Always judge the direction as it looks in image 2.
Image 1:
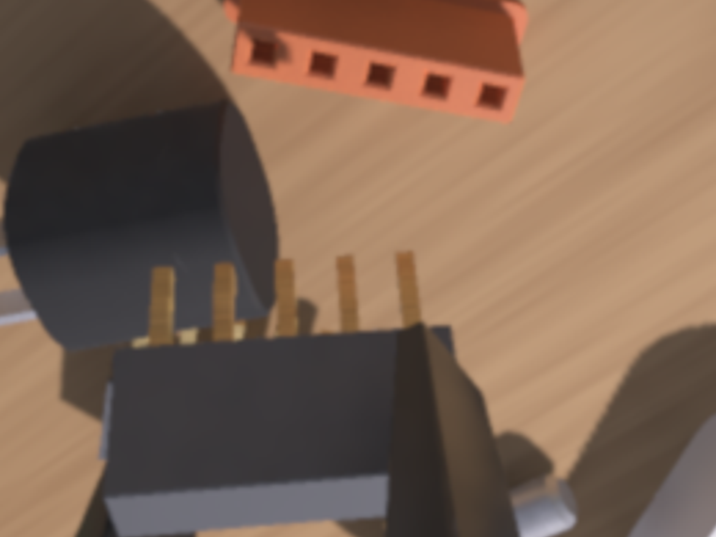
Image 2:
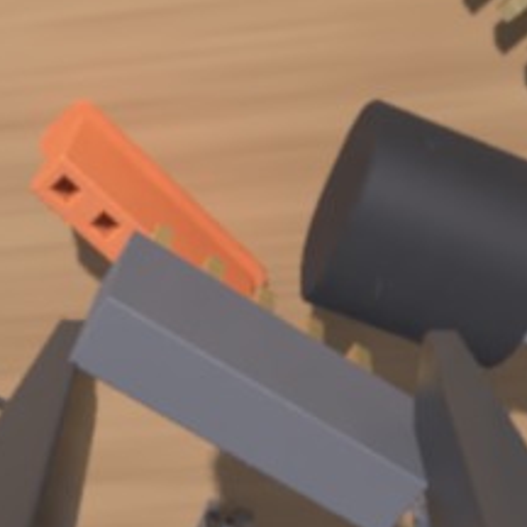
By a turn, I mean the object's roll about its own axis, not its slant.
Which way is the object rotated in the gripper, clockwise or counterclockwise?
Clockwise
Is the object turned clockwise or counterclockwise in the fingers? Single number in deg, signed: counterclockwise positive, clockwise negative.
-30.8
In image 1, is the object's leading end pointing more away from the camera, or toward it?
Away
